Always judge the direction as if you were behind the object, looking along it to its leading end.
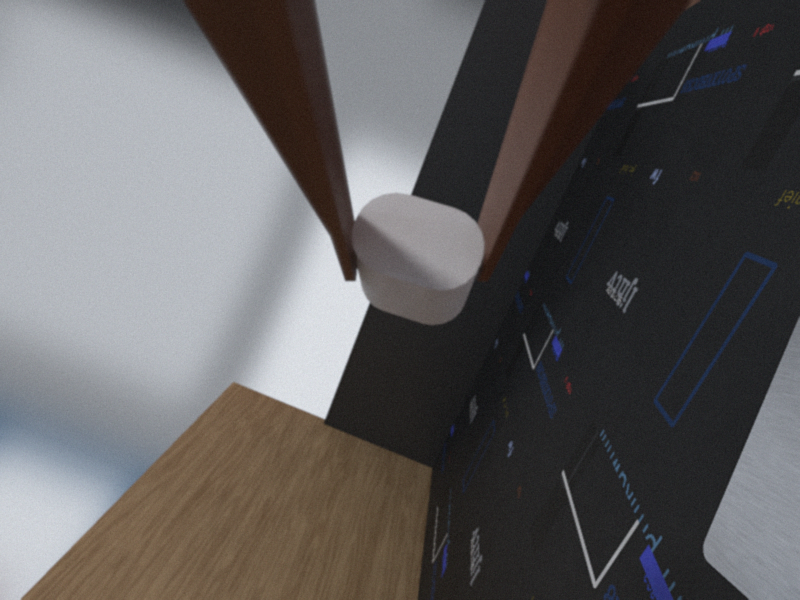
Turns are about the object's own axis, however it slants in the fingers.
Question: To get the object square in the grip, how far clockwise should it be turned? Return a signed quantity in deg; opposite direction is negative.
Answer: -19
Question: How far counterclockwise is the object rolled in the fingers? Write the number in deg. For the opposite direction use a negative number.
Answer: -19
